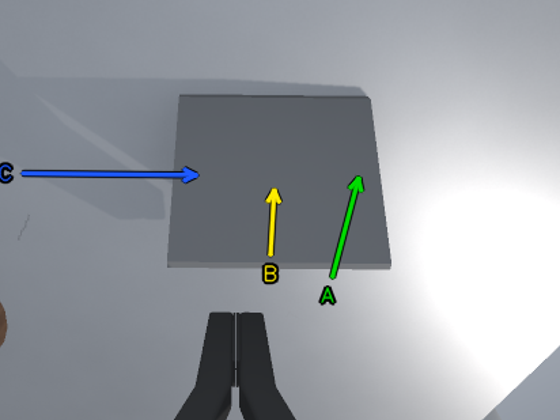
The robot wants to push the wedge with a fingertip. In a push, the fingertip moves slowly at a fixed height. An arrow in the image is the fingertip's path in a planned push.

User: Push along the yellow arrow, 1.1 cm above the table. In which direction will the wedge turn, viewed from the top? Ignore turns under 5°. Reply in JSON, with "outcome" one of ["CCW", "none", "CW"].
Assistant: {"outcome": "none"}
